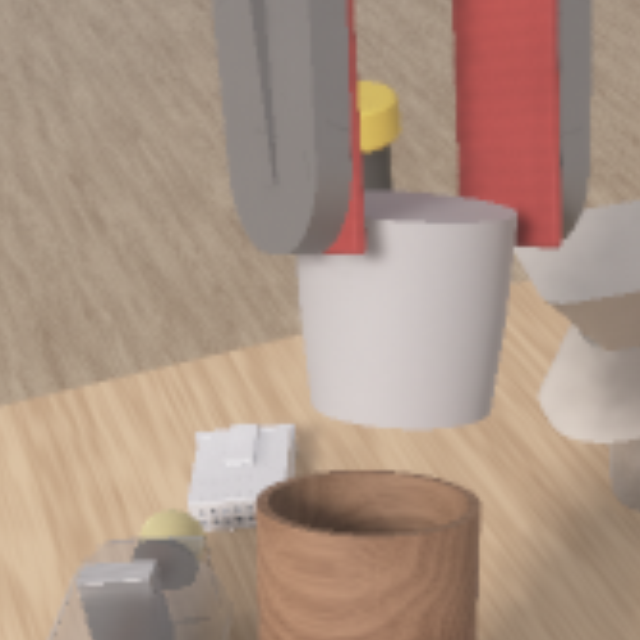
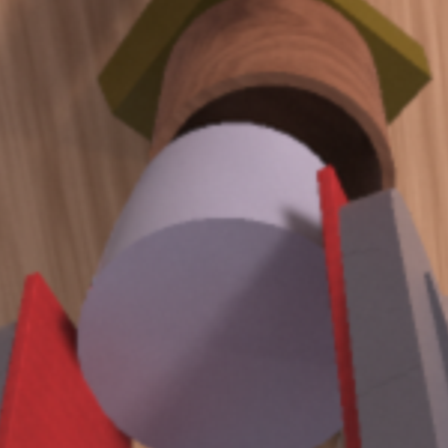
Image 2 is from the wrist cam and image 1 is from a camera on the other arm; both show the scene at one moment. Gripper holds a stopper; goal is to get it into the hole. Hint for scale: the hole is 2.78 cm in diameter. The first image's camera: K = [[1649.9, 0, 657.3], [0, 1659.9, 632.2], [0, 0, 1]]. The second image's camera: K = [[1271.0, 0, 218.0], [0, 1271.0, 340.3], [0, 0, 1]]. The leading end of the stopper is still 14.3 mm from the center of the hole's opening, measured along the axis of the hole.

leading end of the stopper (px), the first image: [401, 406]
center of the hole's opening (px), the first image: [369, 501]
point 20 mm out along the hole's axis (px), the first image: [369, 359]
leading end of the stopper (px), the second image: [236, 222]
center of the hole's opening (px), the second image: [270, 190]
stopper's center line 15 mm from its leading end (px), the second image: [231, 290]
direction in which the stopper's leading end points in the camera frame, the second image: [0.05, -0.55, 0.84]
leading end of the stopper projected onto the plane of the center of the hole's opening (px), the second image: [239, 168]
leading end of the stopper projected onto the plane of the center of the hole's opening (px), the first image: [400, 507]
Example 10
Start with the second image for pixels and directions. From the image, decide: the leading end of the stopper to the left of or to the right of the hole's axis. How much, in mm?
4 mm left
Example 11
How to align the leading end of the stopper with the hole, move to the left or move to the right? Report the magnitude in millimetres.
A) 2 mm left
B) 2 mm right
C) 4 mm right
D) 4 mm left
C
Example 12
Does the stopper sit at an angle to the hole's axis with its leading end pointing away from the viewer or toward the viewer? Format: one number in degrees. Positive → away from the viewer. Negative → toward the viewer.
0
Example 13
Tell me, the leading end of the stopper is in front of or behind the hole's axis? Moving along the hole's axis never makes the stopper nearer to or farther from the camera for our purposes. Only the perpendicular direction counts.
in front
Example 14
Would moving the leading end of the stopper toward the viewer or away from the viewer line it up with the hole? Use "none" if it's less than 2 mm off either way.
away
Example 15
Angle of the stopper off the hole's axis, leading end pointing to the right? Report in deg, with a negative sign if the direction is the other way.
1
